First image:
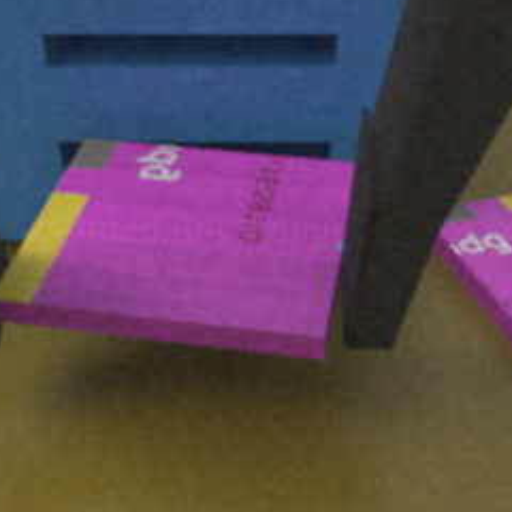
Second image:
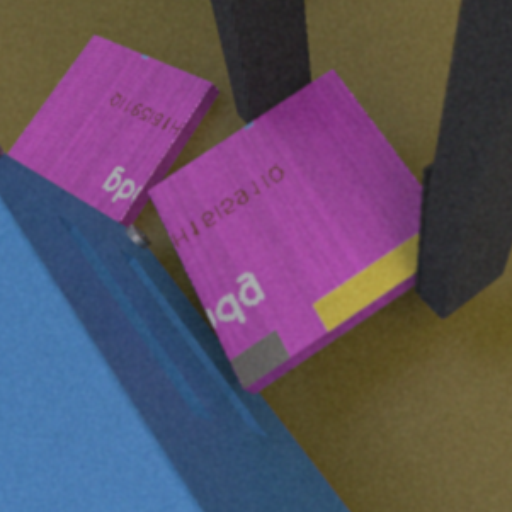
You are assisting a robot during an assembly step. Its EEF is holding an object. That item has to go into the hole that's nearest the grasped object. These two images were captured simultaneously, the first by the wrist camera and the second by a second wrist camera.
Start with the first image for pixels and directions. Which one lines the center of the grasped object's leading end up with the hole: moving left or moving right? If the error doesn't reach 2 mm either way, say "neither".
Left
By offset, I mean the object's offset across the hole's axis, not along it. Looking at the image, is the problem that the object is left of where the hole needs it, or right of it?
It's right of it.
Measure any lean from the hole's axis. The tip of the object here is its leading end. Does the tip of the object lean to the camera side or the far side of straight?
It leans to the camera side, by 4°.
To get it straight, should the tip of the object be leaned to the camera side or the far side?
Lean it 4° to the far side.
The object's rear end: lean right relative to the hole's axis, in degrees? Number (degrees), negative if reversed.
-10
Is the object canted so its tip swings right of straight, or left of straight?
Right
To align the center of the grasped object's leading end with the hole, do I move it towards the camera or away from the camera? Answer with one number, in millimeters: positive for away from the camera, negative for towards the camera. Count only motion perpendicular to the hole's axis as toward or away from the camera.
3.7
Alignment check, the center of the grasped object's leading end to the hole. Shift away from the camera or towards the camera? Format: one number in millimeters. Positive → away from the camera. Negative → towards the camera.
3.7
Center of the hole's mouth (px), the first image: [195, 156]
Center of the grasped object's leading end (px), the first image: [220, 161]
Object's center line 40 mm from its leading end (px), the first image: [167, 295]
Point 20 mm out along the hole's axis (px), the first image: [190, 210]
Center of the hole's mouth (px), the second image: [187, 335]
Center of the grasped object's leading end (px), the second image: [196, 285]
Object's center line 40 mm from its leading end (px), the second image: [362, 174]
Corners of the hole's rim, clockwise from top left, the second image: [118, 248], [134, 257], [266, 436], [252, 432]
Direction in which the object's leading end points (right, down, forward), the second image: [-0.83, 0.56, -0.05]
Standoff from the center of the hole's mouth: 8.2 mm
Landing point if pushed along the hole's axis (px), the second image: [166, 314]
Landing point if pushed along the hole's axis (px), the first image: [221, 141]
